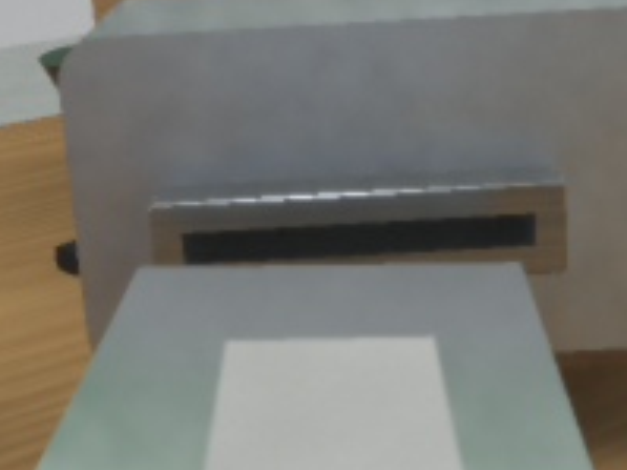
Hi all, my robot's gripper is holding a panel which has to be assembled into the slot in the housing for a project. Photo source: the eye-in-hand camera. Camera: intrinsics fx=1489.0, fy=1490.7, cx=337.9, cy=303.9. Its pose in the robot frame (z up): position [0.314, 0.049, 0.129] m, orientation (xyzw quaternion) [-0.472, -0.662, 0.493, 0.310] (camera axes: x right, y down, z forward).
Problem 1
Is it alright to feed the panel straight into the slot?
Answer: No. Roll the panel 2° anticlockwise, as seen from its tail end. Move the panel 5 mm to the right. Then push it straight in.
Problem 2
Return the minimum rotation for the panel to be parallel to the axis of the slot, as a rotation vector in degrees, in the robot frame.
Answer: [0, 1, 2]
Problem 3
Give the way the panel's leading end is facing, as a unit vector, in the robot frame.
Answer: [-0.94, -0.35, -0.01]
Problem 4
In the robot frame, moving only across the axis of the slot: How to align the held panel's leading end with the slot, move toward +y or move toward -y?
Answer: +y
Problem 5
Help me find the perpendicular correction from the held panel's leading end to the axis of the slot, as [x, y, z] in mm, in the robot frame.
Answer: [-2.1, 5.1, 0.3]
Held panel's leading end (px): (329, 280)
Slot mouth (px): (359, 239)
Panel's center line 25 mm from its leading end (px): (325, 330)
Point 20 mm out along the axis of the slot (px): (362, 273)
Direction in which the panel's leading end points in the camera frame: [0.02, -0.31, 0.95]
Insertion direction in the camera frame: [-0.01, -0.32, 0.95]
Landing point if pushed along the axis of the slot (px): (328, 242)
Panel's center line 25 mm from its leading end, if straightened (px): (330, 332)
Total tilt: 2°
